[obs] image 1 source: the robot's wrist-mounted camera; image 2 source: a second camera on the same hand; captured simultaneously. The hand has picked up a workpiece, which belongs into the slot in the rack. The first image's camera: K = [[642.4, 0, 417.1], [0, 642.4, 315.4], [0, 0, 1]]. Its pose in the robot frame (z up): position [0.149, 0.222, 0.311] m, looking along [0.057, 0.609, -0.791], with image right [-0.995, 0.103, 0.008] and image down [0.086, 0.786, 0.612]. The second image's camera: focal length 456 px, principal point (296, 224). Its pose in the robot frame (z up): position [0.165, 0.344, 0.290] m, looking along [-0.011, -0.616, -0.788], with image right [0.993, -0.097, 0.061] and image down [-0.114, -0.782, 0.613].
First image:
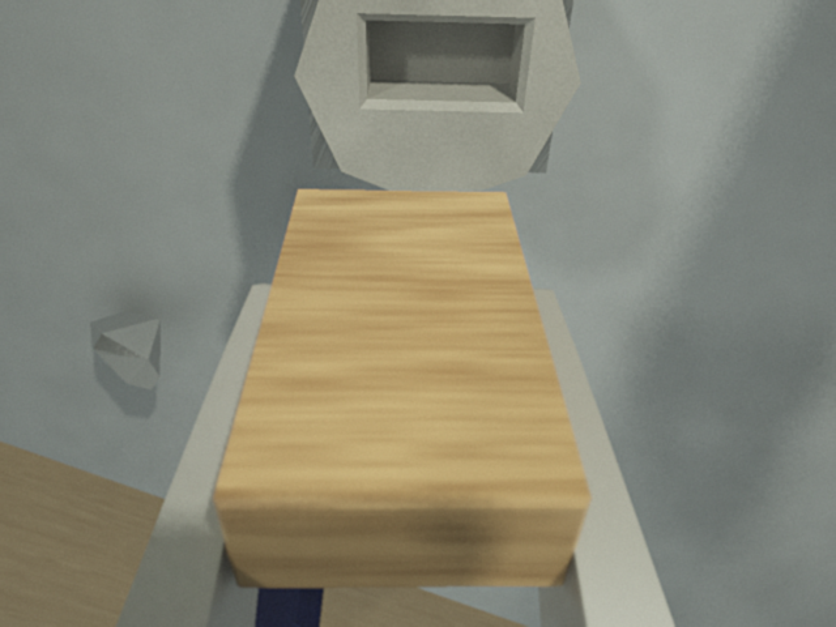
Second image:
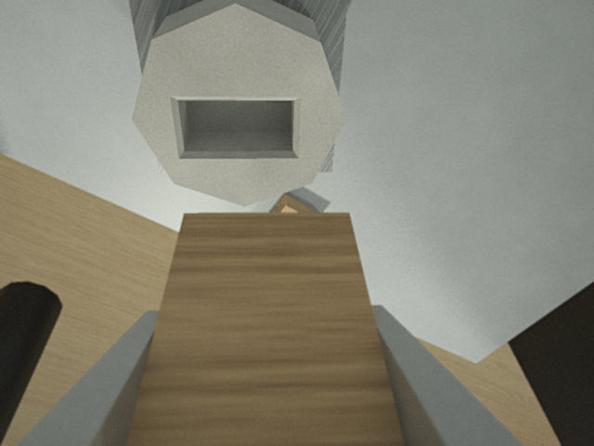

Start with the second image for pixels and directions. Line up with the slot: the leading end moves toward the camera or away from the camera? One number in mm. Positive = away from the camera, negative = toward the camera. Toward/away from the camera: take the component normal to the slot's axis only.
8.3
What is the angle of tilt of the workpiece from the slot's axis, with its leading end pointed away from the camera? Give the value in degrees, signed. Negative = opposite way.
0
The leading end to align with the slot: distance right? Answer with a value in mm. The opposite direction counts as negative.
-9.4
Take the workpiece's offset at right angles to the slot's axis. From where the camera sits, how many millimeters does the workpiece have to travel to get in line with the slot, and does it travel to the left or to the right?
9.4 mm, to the left
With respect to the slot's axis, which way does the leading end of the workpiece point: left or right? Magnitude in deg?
right, 1°
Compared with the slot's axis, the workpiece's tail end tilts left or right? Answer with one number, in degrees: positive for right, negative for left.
-1
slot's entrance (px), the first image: (443, 65)
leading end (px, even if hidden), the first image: (402, 227)
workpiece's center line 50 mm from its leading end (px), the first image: (402, 444)
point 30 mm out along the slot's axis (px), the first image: (449, 106)
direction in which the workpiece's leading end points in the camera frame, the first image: [-0.02, -0.61, 0.79]
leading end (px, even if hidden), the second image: (267, 237)
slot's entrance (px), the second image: (237, 129)
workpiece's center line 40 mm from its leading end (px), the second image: (267, 402)
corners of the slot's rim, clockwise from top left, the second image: (176, 102), (294, 102), (293, 153), (183, 153)
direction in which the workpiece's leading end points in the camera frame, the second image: [-0.05, -0.61, 0.79]
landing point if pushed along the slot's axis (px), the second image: (265, 108)
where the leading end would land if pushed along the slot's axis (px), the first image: (404, 94)
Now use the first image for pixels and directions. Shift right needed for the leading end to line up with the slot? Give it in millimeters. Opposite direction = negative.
10.5
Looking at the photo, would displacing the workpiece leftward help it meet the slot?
No
